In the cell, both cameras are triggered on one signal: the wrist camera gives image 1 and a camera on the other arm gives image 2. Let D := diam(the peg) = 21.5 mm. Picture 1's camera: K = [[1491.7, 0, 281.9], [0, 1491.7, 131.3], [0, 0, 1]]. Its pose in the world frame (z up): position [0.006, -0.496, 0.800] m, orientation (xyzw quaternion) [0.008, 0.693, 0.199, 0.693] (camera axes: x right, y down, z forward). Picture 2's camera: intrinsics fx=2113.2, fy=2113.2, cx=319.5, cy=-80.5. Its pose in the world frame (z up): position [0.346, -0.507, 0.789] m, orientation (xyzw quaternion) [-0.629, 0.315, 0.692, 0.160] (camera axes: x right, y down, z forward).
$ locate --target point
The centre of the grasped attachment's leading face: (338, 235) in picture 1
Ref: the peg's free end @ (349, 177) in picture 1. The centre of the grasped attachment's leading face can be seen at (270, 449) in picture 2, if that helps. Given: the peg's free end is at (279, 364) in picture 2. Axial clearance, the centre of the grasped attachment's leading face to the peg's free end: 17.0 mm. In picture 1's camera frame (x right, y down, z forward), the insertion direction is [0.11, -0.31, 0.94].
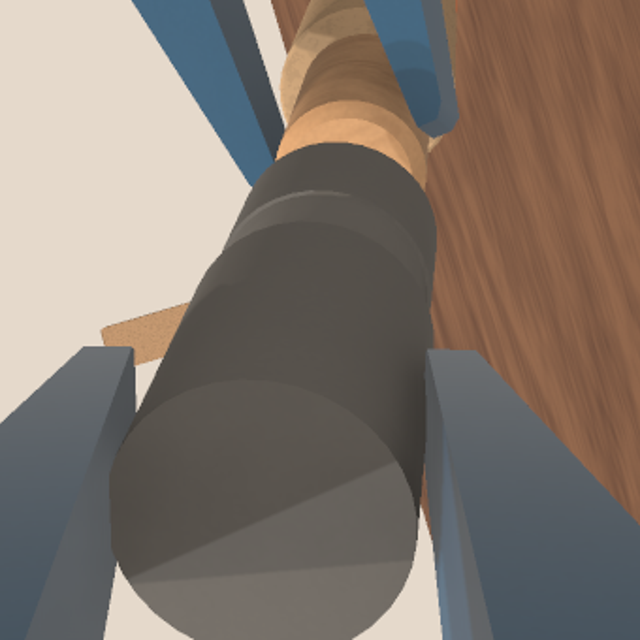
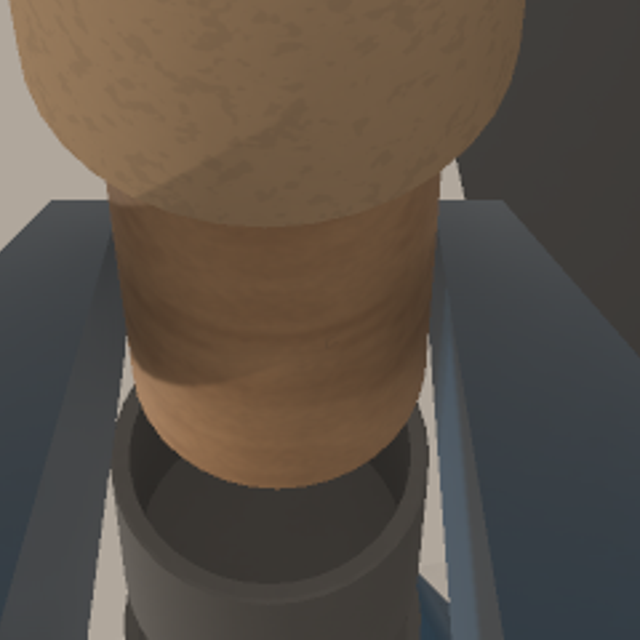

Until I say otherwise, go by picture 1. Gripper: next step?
Shift the grasped attachment 1.9 mm towards the camera. Then push it straight on.
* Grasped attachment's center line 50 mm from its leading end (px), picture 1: (288, 415)
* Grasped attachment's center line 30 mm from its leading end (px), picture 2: (272, 608)
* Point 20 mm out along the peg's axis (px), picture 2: (283, 484)
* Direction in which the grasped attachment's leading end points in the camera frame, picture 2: [0.01, -0.67, -0.75]
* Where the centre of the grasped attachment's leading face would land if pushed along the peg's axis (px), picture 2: (266, 345)
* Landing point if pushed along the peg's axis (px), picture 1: (347, 190)
